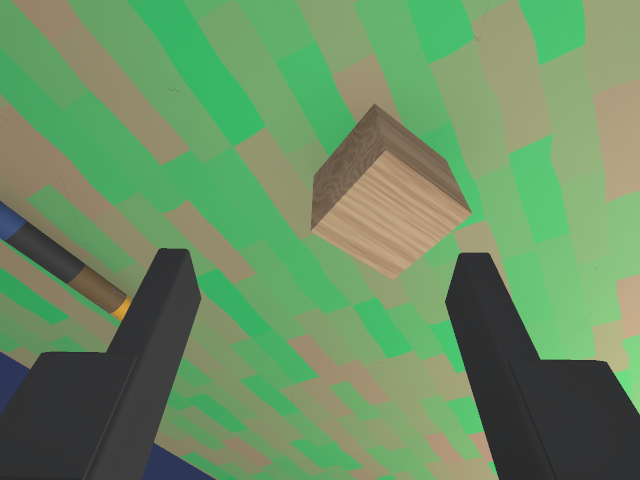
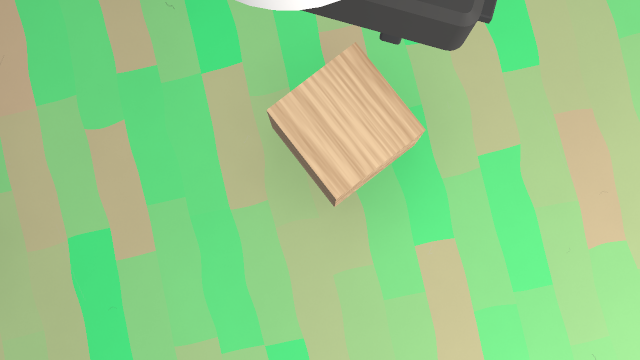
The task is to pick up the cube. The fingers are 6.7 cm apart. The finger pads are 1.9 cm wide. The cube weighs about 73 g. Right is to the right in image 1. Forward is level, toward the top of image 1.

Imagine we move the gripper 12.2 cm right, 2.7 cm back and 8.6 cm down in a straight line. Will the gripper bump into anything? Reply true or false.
true
